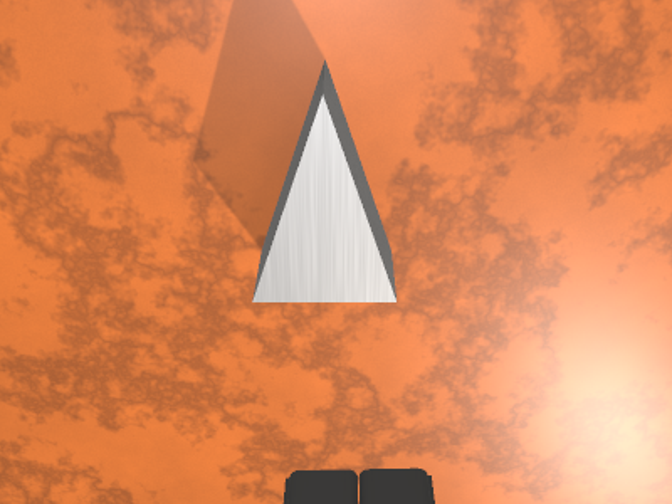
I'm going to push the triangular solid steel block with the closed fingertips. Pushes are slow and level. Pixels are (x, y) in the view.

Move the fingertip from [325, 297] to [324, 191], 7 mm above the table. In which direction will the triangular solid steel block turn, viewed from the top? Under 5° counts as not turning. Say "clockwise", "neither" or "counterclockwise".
neither
